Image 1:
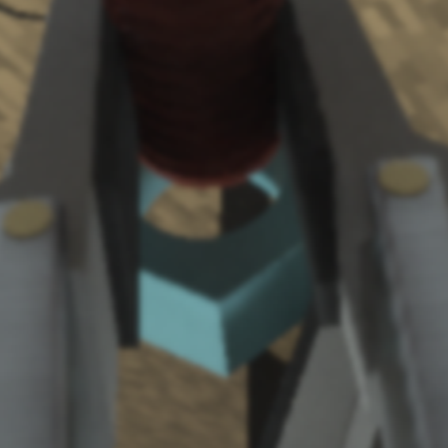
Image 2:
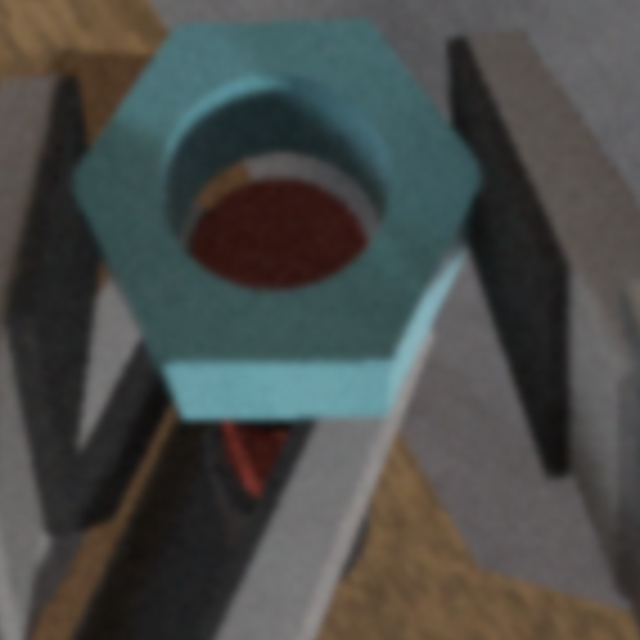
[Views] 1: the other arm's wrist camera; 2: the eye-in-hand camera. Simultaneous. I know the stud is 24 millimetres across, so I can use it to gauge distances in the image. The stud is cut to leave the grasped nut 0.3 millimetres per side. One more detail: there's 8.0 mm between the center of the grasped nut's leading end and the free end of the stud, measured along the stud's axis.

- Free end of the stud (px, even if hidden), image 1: [207, 121]
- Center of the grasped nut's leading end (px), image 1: [203, 162]
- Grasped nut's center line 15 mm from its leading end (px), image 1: [210, 218]
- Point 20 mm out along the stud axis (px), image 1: [215, 198]
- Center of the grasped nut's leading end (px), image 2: [281, 248]
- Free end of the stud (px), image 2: [280, 259]
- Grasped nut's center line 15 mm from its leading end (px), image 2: [276, 197]
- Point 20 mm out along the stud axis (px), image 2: [275, 192]
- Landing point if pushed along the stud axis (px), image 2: [283, 273]
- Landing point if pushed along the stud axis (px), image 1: [200, 130]

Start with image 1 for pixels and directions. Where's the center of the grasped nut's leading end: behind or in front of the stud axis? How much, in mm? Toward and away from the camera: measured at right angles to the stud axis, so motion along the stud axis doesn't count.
1.4 mm in front

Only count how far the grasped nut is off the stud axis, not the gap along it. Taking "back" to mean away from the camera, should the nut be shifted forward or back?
back

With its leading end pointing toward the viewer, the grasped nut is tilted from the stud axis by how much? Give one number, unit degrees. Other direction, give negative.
-1
